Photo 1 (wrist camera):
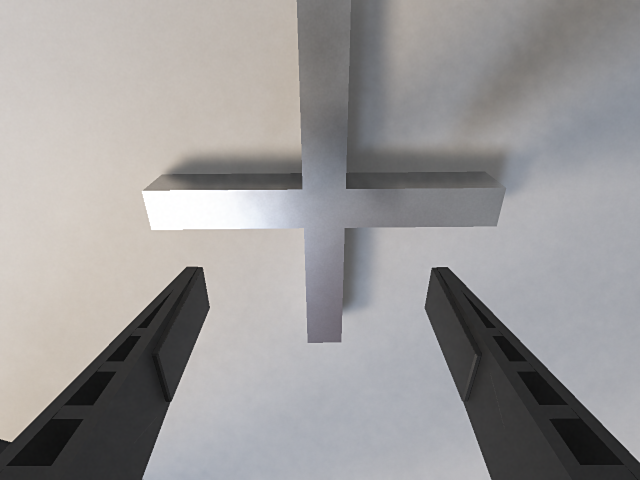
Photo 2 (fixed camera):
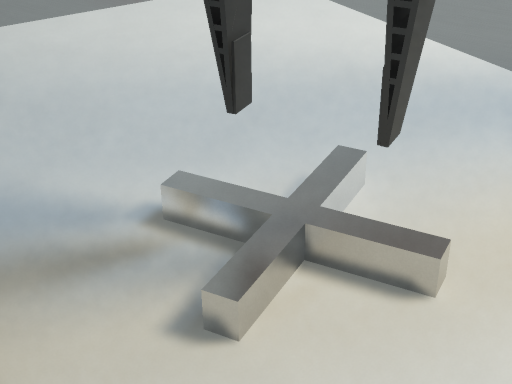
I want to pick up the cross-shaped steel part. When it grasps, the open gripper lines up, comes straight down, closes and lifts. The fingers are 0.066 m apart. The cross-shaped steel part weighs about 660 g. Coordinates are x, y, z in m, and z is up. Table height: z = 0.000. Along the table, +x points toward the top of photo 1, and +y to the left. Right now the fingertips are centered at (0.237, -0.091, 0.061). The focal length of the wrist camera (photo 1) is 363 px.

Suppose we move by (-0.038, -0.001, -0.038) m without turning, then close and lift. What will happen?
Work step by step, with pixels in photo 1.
Open fingertips: (245, 307) and (395, 307)
Their height above the table: 0.023 m
Way in: clear.
Between the pads: nothing. They close 0.003 m short of it.
Answer: The fingers miss it, and close on air.
